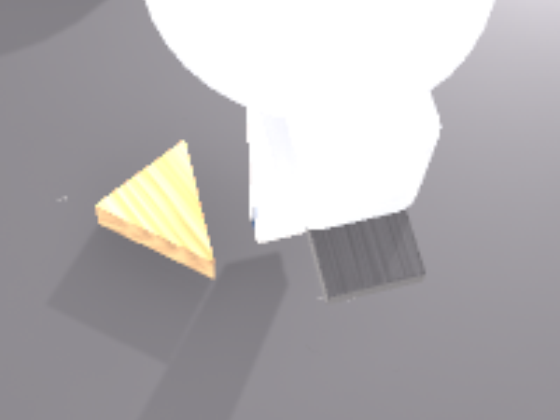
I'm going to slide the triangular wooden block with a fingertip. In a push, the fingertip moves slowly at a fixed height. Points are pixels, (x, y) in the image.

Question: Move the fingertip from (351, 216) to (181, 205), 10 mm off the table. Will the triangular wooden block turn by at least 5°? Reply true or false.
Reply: false
